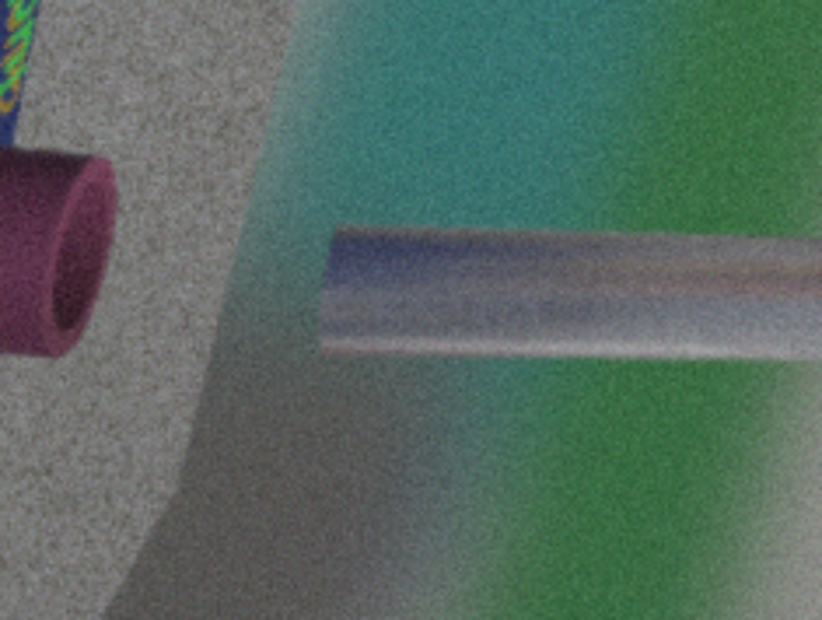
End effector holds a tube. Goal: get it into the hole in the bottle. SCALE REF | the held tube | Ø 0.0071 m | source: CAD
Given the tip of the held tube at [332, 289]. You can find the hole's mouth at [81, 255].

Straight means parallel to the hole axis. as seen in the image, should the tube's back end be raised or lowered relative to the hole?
it should be lowered.

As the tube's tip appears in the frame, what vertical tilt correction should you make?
Tip tilted up

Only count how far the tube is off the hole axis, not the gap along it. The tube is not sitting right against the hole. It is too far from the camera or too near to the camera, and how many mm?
Too far from the camera, by 1.6 mm.

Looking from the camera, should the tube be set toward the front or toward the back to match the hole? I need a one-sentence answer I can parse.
It should be set toward the front.
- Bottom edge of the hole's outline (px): [64, 332]

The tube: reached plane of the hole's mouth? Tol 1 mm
No
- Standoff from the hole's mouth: 12.4 mm
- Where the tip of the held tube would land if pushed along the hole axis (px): [87, 268]
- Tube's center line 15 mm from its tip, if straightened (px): [609, 312]
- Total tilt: 3.8°
